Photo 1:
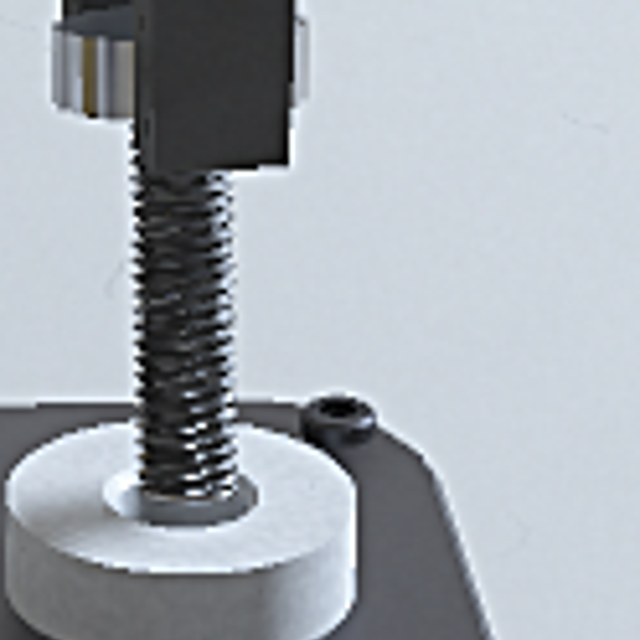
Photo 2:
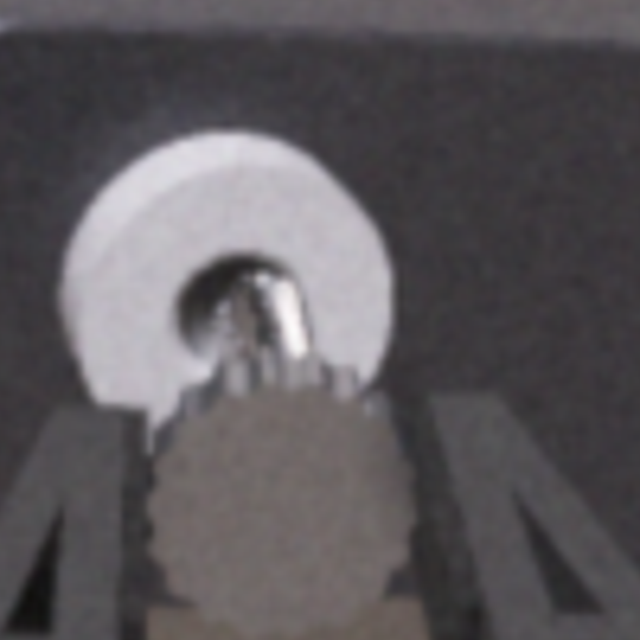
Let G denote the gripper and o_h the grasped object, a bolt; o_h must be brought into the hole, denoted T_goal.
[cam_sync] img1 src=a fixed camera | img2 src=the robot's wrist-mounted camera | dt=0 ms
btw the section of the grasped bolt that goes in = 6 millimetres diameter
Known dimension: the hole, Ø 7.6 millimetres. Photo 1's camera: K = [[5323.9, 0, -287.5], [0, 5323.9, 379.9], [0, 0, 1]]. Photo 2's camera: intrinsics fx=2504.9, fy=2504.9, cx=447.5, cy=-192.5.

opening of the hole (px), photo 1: (181, 494)
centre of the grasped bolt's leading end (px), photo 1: (187, 492)
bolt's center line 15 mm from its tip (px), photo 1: (182, 236)
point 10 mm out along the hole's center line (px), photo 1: (185, 336)
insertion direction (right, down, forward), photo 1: [0.02, 0.91, 0.42]
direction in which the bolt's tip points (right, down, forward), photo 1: [0.04, 0.98, 0.22]
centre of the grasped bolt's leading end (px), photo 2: (262, 318)
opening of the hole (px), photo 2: (238, 317)
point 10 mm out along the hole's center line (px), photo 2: (280, 377)
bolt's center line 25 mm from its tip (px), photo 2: (280, 491)
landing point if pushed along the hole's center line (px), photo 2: (259, 314)
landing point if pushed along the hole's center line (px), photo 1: (186, 504)
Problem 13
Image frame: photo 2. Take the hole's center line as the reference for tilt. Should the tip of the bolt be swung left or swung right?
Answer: It should be swung left.
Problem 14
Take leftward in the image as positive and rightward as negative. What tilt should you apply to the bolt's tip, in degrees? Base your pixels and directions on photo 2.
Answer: 13°
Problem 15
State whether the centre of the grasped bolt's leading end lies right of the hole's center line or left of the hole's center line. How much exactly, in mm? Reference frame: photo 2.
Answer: right, 1.3 mm
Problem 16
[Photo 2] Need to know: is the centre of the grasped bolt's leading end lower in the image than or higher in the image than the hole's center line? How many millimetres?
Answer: 0.0 mm
